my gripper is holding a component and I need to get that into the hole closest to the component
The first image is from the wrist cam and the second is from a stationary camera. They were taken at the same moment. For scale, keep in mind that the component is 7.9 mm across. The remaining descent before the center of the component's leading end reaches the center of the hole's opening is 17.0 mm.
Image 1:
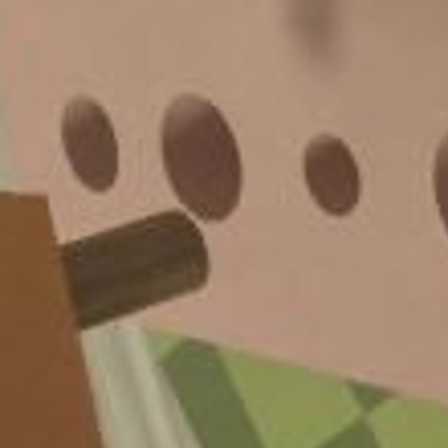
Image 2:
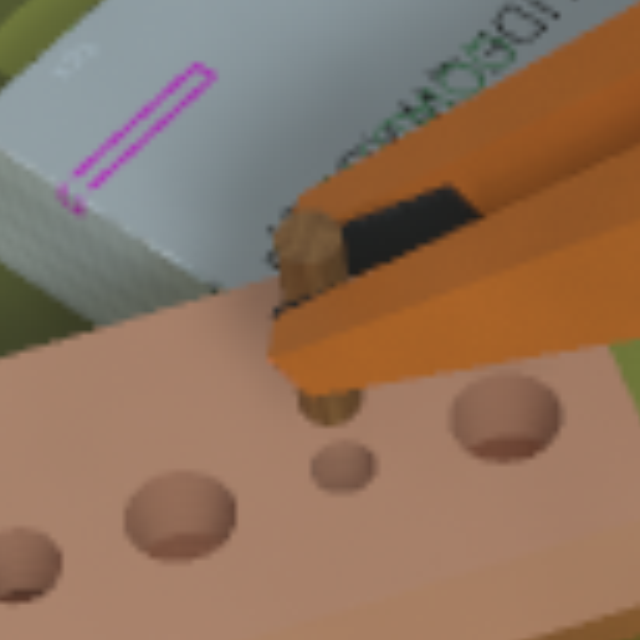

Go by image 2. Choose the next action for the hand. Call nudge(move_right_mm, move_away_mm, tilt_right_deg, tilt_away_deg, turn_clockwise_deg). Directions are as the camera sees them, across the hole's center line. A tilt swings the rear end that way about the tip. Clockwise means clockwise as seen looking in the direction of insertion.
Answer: nudge(0.8, 3.4, 1, 2, 0)
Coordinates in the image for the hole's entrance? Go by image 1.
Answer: (331, 175)
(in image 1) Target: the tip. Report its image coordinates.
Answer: (183, 250)
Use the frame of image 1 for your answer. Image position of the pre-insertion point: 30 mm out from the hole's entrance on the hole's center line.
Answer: (70, 254)
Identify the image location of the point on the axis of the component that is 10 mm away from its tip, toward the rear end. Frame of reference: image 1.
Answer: (92, 280)
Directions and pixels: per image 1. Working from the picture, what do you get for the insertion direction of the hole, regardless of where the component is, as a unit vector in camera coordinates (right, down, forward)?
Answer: [0.82, -0.24, 0.51]
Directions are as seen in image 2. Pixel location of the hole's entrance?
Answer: (343, 466)
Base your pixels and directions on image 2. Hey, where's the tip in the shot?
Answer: (330, 399)
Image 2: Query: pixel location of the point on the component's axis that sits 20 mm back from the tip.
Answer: (315, 293)
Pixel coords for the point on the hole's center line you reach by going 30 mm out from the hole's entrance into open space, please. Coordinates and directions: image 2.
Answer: (327, 304)
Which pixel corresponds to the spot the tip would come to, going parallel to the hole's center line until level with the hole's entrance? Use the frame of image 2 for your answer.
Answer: (339, 489)
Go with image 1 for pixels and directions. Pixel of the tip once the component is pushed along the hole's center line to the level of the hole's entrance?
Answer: (324, 205)
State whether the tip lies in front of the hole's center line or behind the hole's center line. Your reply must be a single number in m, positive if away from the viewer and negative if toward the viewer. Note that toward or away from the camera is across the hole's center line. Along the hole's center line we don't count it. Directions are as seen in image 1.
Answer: 0.002
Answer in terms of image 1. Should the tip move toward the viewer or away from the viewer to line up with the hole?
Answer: toward
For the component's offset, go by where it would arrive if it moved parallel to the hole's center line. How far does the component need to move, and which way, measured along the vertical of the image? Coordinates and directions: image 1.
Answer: 3 mm toward the top
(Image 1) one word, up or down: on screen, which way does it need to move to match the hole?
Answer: up
